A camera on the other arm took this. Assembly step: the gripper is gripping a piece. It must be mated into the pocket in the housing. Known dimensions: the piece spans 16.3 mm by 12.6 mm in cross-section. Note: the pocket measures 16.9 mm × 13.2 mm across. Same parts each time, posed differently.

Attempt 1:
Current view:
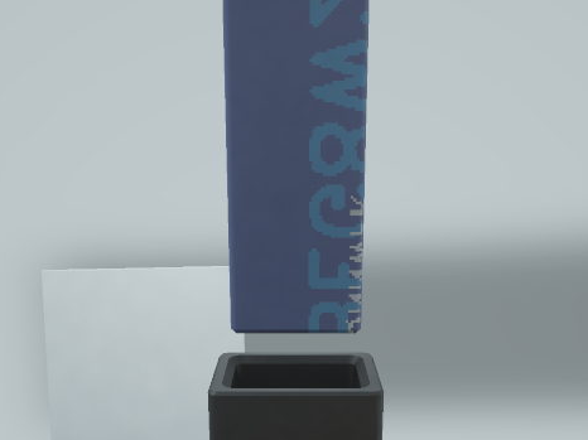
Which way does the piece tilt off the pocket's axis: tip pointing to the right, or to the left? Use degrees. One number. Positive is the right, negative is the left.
0
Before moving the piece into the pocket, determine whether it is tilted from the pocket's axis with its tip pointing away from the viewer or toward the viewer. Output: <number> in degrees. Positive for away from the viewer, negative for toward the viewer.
0
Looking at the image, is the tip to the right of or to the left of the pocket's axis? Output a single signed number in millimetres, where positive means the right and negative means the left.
0.0
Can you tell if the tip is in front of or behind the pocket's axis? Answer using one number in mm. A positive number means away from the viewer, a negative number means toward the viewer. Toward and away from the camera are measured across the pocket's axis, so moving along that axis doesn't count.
0.0
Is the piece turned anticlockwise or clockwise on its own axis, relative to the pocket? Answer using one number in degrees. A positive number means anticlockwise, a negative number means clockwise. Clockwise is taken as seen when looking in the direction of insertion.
0
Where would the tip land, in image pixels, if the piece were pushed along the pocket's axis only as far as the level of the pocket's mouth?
[295, 370]

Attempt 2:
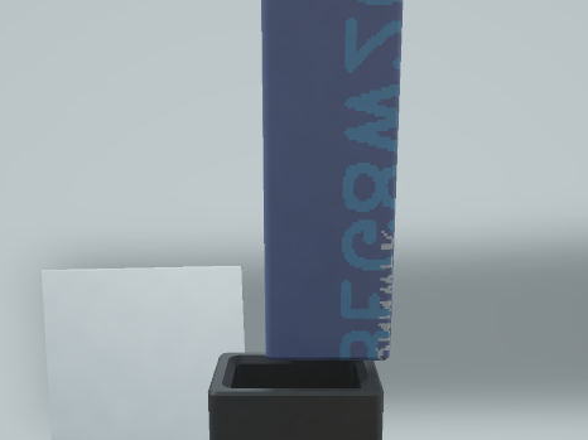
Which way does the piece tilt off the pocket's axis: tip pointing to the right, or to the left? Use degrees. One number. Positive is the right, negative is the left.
0
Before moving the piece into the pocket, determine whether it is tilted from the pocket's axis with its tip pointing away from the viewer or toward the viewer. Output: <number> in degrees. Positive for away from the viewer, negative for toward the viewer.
0
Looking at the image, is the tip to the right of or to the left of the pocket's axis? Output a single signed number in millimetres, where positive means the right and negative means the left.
+4.1
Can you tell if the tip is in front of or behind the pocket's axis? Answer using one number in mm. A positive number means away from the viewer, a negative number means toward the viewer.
+3.5
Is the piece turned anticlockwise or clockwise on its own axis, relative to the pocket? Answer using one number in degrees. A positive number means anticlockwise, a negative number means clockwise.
0
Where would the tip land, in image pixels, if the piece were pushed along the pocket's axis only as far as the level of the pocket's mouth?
[326, 363]

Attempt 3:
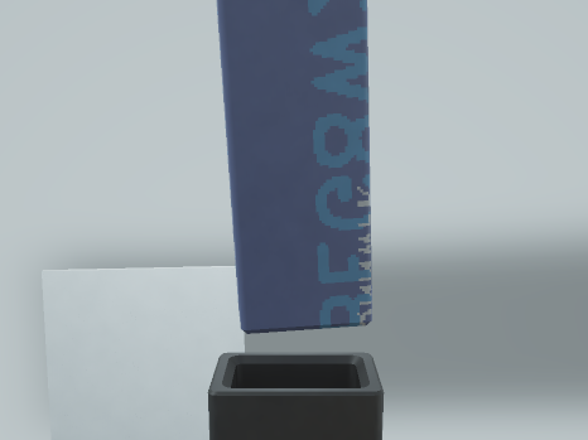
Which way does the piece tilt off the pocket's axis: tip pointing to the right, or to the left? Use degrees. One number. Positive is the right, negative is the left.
+3
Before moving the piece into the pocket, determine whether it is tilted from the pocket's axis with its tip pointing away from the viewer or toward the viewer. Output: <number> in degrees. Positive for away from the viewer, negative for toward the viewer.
+2
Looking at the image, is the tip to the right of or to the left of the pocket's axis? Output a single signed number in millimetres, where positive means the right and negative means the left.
+0.9
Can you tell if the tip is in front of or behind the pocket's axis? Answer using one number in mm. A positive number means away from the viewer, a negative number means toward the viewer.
-1.4
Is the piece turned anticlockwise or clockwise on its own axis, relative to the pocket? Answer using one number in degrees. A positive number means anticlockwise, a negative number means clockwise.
+5
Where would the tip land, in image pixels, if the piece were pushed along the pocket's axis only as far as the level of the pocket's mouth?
[302, 373]

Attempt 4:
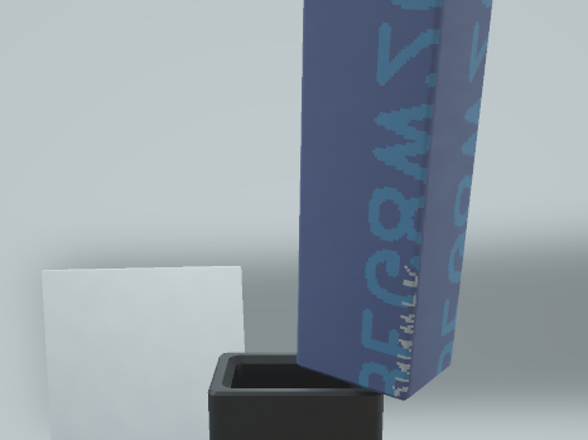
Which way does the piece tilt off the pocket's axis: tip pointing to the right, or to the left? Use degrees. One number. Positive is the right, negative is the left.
-1
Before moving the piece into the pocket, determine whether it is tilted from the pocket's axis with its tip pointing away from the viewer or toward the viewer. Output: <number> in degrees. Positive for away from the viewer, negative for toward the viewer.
+9
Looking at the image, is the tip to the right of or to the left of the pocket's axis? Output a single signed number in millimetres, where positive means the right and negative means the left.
+10.2
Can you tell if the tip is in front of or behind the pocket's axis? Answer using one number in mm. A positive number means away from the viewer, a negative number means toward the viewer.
-3.5
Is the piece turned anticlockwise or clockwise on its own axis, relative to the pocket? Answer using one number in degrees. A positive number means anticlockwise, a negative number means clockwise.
-35
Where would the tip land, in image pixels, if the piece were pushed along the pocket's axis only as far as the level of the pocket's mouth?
[373, 379]

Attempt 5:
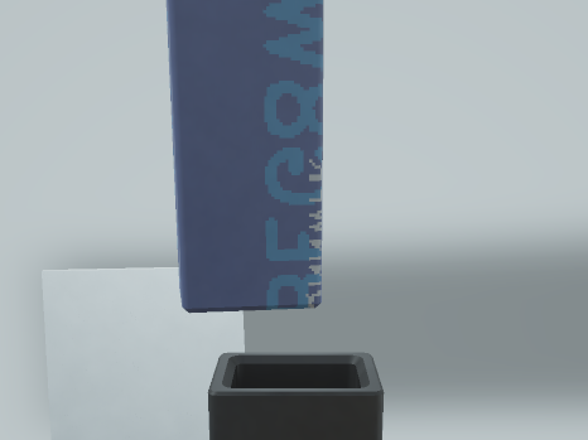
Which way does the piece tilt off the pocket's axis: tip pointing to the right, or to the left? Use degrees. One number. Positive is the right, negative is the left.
0
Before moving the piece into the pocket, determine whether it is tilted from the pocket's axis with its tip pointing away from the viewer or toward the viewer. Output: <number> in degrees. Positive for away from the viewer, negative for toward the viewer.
0
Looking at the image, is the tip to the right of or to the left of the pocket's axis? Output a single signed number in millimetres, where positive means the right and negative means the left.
-6.1
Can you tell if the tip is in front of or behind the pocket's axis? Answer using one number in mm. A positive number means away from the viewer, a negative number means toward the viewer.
-6.0
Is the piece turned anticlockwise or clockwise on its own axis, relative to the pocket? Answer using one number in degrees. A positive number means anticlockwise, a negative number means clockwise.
+9
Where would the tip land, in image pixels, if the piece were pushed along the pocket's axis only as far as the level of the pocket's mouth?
[249, 384]

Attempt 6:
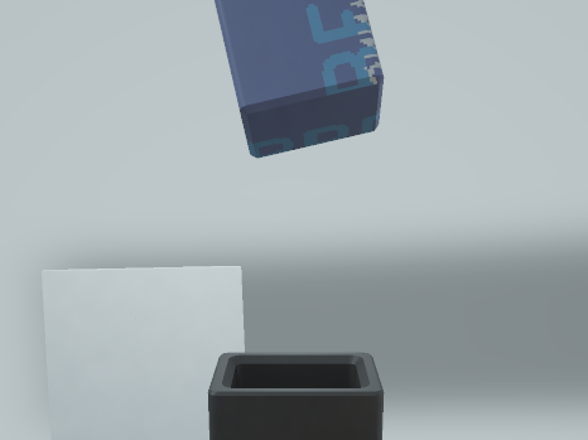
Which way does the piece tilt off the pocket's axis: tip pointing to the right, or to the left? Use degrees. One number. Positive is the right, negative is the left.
+13
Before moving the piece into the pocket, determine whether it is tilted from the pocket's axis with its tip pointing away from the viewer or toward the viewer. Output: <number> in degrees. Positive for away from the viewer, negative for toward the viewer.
-28
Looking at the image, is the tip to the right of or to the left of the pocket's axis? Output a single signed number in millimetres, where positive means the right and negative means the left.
+2.2
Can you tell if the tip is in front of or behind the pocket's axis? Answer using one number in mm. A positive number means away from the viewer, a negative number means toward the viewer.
-4.9
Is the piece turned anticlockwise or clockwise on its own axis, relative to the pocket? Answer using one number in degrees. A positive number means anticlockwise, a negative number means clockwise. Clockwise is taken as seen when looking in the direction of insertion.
0
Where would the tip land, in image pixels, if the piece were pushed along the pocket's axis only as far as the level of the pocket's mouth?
[312, 381]

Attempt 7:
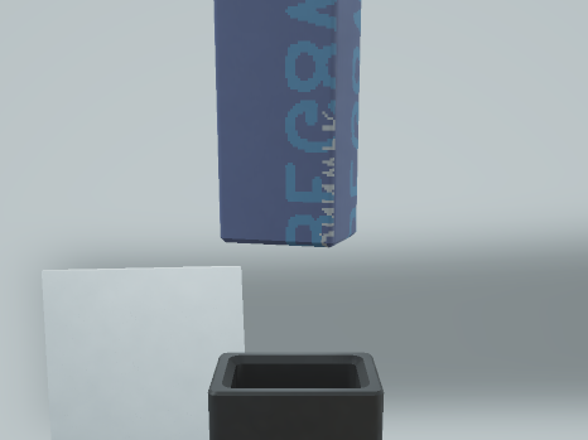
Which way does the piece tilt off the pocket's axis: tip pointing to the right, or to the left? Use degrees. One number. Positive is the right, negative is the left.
0
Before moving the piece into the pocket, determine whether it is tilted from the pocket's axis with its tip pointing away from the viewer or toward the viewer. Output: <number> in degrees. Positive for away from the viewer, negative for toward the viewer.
0
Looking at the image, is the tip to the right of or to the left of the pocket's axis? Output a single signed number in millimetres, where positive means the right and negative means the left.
-0.8
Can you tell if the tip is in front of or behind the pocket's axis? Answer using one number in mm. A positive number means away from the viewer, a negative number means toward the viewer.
+10.3
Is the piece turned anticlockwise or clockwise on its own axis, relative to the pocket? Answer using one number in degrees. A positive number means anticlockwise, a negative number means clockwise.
-18
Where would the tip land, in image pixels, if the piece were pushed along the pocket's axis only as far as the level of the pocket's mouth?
[290, 349]

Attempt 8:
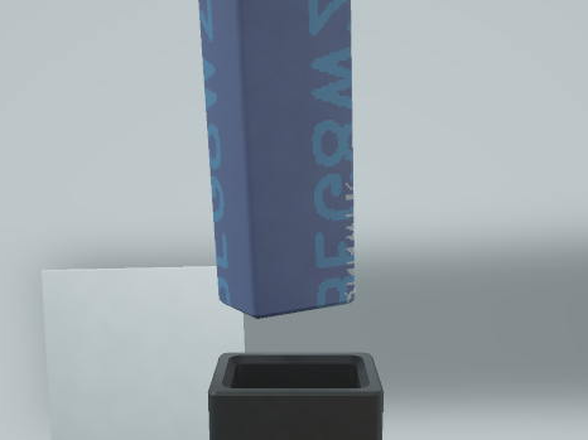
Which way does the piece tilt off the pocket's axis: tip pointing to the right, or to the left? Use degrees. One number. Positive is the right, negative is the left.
+2
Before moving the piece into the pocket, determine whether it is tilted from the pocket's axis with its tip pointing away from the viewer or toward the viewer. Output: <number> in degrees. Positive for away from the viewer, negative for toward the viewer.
+1
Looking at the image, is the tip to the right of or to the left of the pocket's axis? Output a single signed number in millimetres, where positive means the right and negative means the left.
-1.3
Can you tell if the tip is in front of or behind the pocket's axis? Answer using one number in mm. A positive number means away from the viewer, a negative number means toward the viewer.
+11.3
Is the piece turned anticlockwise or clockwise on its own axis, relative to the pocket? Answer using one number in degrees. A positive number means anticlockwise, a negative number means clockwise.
+29
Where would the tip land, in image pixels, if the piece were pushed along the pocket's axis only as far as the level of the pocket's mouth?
[286, 347]
